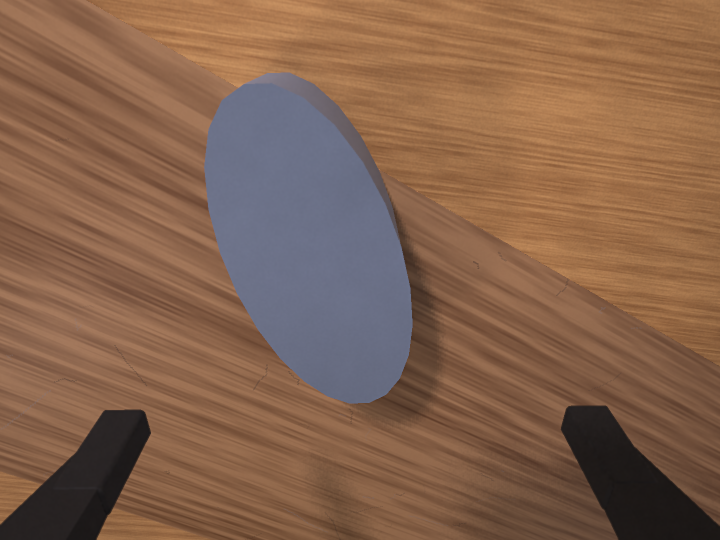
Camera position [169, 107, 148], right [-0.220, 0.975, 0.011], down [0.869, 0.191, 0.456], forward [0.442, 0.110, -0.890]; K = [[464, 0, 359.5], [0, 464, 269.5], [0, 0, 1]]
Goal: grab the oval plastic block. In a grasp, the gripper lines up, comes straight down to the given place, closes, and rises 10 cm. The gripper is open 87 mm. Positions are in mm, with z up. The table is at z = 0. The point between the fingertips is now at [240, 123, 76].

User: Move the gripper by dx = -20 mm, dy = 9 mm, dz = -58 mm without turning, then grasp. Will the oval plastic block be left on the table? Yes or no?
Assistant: Yes

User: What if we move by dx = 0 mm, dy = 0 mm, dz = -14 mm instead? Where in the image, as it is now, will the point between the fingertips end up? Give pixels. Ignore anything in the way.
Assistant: [356, 376]
